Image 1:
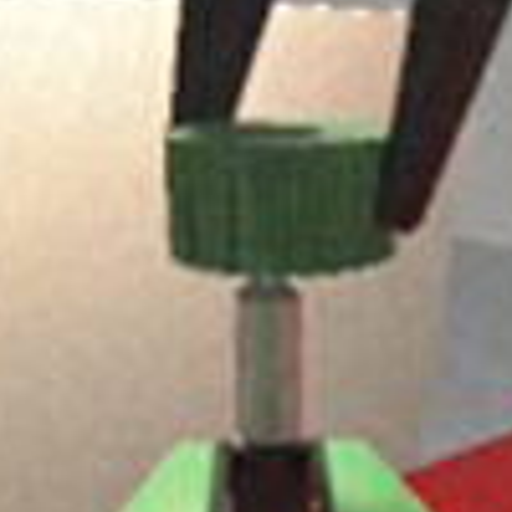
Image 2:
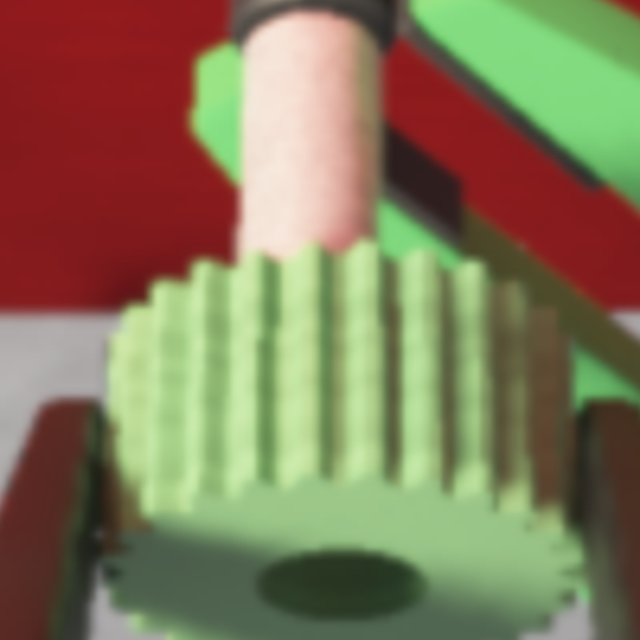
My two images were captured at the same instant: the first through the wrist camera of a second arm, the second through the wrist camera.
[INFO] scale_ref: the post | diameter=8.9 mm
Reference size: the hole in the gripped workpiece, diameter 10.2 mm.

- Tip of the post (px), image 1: (267, 284)
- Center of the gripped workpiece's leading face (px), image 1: (282, 252)
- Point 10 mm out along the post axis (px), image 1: (265, 205)
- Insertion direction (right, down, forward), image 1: [0.02, 0.92, 0.38]
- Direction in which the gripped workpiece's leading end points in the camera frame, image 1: [0.02, 0.92, 0.38]
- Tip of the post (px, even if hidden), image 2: (310, 313)
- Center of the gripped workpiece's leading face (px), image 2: (342, 366)
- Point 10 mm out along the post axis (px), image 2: (309, 454)
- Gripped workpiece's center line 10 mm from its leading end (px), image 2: (342, 511)
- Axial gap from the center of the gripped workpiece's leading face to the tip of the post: 4.2 mm
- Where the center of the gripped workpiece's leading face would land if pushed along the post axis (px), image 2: (342, 308)
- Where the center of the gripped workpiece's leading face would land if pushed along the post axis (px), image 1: (282, 285)

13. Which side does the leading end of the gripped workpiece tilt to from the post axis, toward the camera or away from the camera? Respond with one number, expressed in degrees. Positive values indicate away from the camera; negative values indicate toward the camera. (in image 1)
0

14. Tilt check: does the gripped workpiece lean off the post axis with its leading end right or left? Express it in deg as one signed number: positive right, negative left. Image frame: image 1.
0

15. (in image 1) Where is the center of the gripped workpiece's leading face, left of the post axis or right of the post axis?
Right

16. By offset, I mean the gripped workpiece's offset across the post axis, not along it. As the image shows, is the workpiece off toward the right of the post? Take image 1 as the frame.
Yes
